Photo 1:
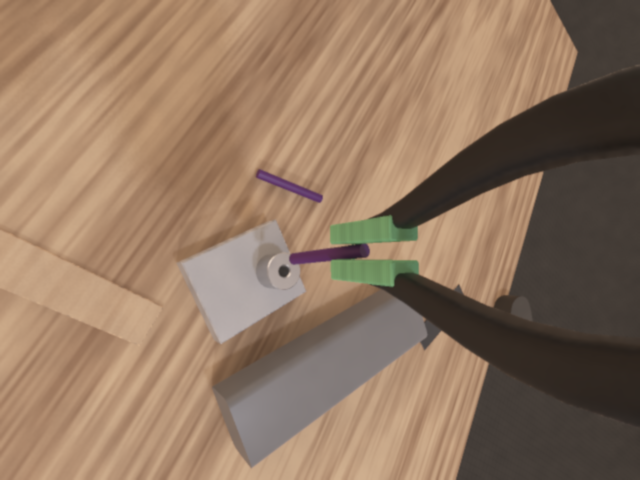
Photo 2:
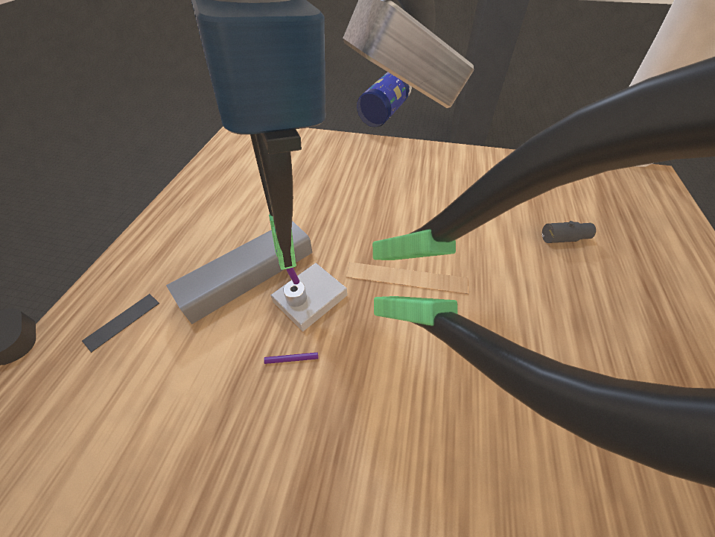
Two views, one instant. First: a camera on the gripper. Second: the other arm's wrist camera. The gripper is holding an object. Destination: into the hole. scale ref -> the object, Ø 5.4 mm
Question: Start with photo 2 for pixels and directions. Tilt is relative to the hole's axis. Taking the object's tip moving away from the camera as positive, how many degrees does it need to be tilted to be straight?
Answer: -3.1°

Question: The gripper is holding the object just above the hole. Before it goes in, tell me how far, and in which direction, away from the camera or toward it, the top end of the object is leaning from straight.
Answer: 3.1 degrees, toward the camera

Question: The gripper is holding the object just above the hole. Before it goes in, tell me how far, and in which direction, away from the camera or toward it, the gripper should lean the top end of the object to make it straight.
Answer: 3.1 degrees, away from the camera

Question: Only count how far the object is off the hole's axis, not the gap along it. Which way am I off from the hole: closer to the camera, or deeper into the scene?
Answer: Closer to the camera.

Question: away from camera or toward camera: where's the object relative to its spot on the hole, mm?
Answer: toward camera, 6 mm

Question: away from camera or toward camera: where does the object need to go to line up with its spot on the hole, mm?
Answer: away from camera, 6 mm

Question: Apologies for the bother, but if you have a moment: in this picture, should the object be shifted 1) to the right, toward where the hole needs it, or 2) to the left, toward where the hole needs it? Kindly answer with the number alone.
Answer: 2

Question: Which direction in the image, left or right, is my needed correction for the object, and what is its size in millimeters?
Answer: Left, 3 mm

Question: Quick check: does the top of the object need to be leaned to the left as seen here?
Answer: No.

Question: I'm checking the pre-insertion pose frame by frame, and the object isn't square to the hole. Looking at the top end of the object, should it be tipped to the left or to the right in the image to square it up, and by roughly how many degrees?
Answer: To the right, about 7.8°
